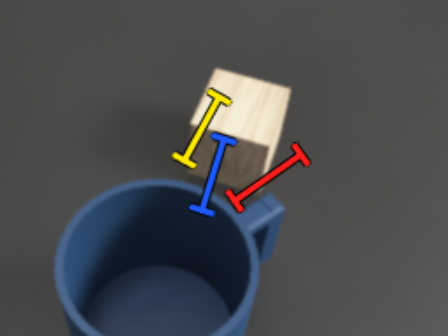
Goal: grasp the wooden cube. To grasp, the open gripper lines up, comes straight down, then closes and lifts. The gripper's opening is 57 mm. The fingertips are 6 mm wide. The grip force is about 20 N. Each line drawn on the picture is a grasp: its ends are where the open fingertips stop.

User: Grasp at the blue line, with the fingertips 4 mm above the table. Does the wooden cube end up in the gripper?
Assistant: No
